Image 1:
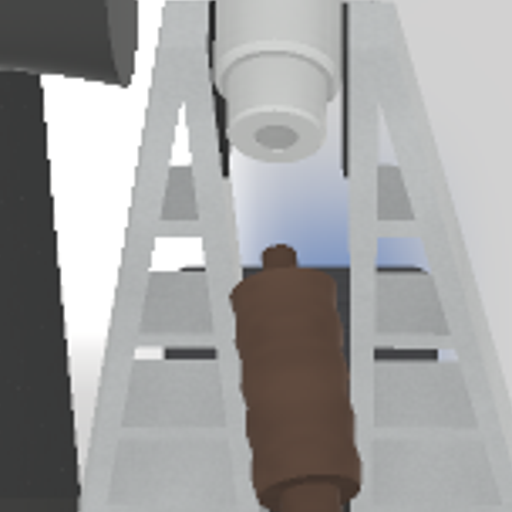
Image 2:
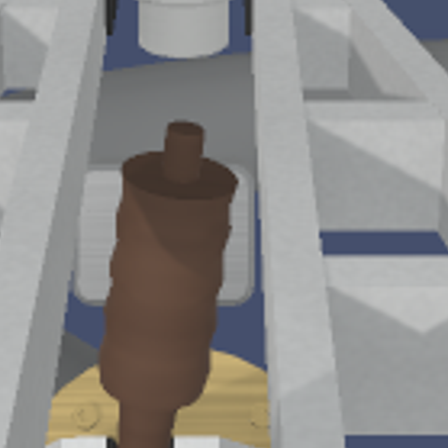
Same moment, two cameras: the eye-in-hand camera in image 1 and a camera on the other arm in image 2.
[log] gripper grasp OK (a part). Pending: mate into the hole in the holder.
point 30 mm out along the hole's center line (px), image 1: (271, 407)
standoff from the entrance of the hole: 2.8 mm
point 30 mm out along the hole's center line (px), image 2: (185, 283)
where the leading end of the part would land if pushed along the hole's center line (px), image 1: (278, 231)
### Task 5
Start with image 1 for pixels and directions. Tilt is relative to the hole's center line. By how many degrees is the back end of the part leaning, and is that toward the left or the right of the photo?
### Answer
7.5°, toward the right.
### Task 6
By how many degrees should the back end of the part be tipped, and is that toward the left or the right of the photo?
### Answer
7.5°, toward the left.
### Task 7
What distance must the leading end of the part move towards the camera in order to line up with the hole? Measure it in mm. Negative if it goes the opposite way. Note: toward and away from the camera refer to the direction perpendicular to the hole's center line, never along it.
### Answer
18.9
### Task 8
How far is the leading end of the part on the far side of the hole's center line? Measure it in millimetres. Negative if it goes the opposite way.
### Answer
18.9
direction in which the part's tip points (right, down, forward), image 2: [0.13, -0.96, -0.24]
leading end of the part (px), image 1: (278, 253)
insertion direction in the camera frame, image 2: [0.00, -0.97, -0.24]
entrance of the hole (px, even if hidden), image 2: (183, 44)
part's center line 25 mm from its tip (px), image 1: (304, 456)
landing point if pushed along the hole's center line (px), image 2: (186, 102)
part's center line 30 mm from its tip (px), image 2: (151, 386)
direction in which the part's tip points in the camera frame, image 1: [-0.13, -0.94, 0.30]
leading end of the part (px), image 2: (186, 128)
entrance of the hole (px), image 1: (276, 137)
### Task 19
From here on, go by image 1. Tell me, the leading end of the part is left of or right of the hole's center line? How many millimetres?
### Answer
right, 0.5 mm
